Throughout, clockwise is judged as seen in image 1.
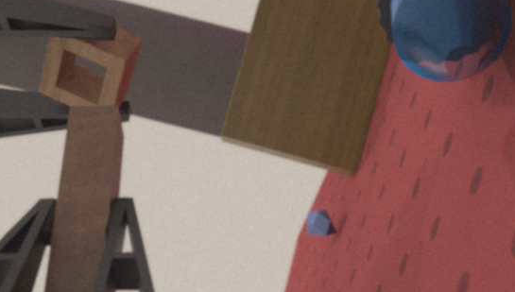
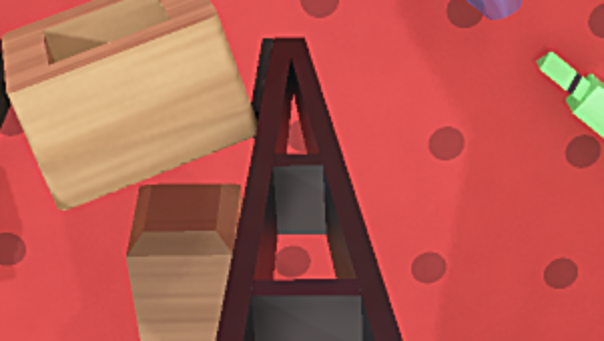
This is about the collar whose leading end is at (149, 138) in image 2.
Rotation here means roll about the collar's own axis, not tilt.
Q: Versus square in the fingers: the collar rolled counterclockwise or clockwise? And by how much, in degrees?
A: 16° clockwise
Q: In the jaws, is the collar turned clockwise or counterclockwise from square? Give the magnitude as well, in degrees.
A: 16° clockwise
